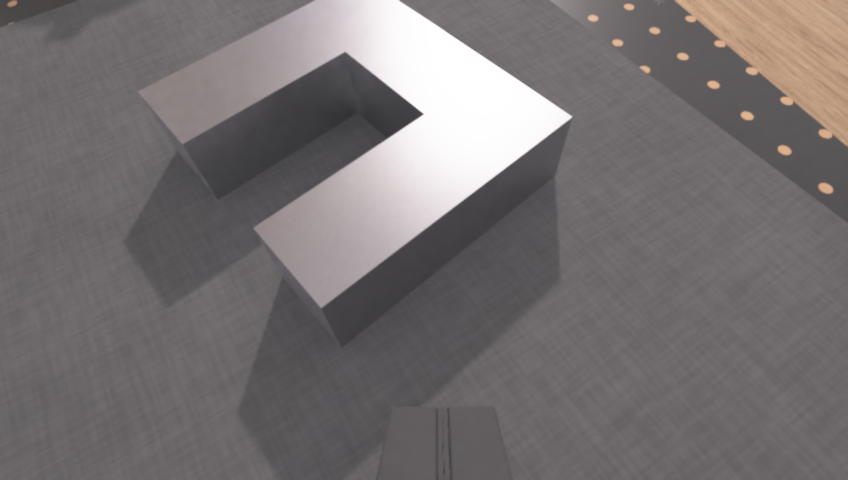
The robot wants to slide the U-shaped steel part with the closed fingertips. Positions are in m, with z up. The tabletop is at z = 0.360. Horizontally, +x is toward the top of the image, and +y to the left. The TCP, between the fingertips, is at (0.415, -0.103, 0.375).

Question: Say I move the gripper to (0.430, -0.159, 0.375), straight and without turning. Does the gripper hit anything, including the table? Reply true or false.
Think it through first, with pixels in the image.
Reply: Path of the gripper's tip: (443, 438) to (686, 366)
Height above the table: 0.015 m to 0.015 m
Nothing is in the way.
Answer: false

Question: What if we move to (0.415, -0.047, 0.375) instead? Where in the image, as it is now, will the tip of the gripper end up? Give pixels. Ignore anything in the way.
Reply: (185, 440)

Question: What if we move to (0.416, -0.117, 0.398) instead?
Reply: (521, 408)

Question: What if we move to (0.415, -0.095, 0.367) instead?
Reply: (406, 446)

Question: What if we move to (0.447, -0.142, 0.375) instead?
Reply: (598, 299)
